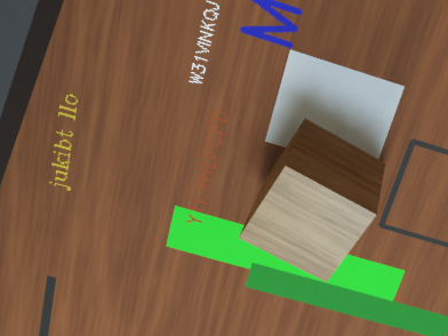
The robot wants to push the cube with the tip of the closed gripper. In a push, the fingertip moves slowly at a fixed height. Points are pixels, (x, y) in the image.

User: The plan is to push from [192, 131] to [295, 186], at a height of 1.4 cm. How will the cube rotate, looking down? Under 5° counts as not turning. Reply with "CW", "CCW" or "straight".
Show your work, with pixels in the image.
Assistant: In the image, it goes mostly right.
The center of mass is at [315, 198].
The push's line passes through the center of mass.
Pushing right, through the center of mass, slides it with almost no turn.
Answer: straight
